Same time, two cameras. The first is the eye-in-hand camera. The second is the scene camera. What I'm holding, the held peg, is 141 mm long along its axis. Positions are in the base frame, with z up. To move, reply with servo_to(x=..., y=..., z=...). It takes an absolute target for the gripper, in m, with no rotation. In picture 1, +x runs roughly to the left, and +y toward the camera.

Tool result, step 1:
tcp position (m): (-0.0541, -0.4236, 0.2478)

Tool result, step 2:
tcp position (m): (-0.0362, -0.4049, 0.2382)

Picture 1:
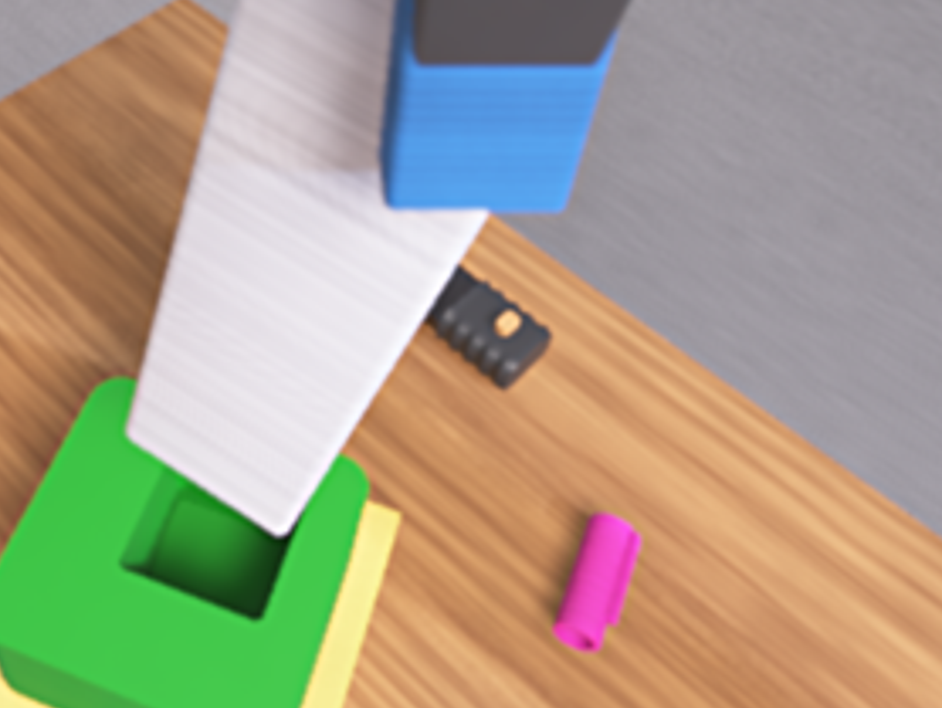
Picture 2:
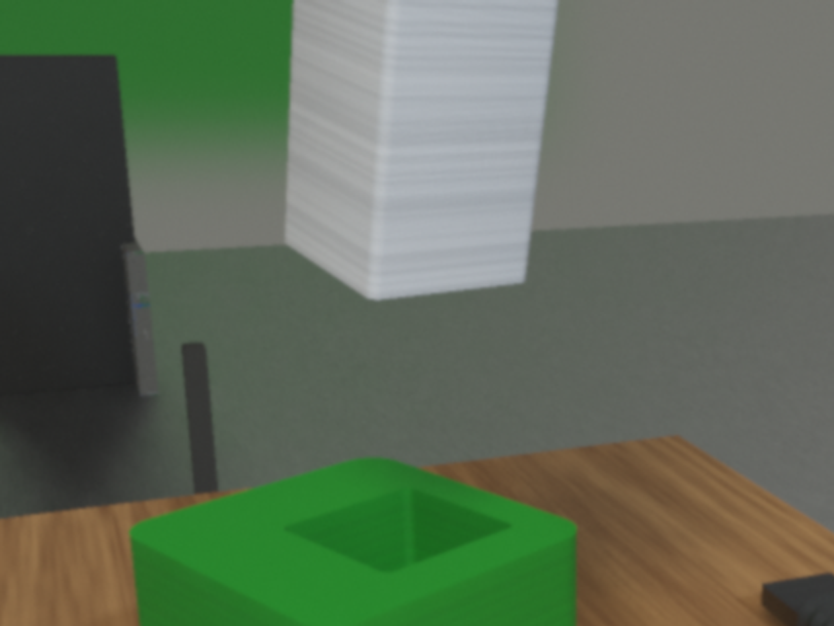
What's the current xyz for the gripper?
(-0.0362, -0.4049, 0.2382)
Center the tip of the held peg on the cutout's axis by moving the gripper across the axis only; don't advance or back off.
servo_to(x=-0.0302, y=-0.4076, z=0.2382)
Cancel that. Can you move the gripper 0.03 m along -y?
servo_to(x=-0.0362, y=-0.4349, z=0.2382)
